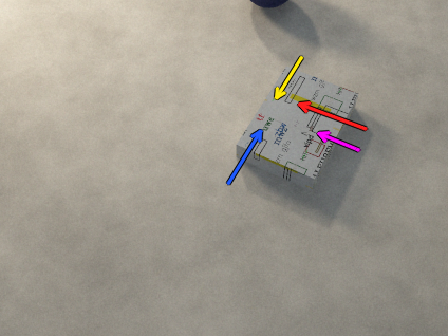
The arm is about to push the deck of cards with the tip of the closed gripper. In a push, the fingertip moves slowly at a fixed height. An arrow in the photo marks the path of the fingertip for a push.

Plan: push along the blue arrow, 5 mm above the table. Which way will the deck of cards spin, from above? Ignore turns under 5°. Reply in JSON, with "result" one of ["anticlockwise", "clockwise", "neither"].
{"result": "clockwise"}
